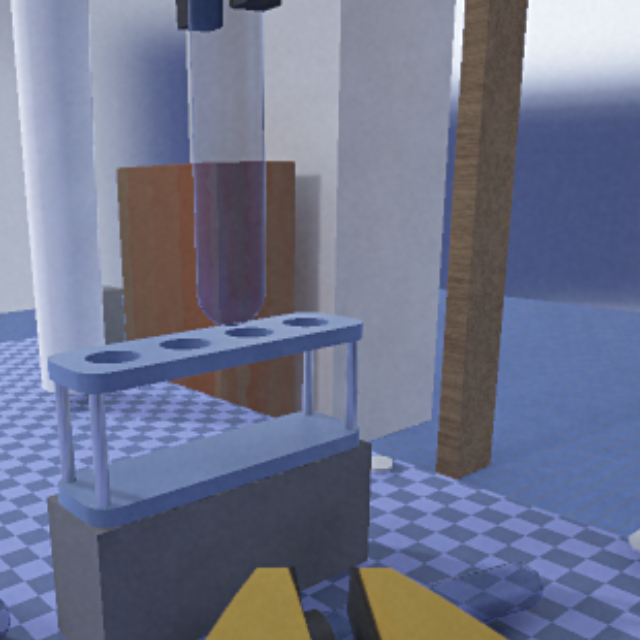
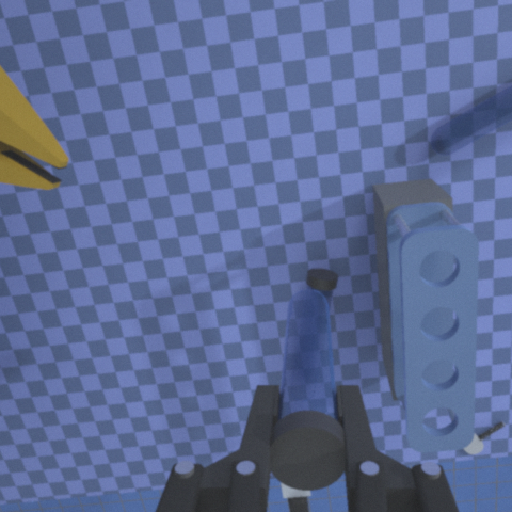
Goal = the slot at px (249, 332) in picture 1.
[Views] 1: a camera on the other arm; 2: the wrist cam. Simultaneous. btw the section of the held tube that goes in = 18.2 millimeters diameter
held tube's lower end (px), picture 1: [231, 325]
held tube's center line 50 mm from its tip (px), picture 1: [228, 129]
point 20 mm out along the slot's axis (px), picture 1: [248, 281]
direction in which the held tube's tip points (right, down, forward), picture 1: [0.03, 0.96, 0.26]
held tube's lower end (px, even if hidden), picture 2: [308, 301]
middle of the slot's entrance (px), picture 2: [440, 375]
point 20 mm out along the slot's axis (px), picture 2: [449, 397]
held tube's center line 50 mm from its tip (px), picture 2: [308, 357]
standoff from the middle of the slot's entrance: 20.0 mm
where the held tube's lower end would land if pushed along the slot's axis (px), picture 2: [308, 284]
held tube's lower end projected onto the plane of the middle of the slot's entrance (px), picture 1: [232, 396]
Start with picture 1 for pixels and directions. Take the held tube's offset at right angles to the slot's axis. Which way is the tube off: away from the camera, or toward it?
toward
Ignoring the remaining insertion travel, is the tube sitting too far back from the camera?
No.
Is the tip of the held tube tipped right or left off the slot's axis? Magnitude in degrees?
0°
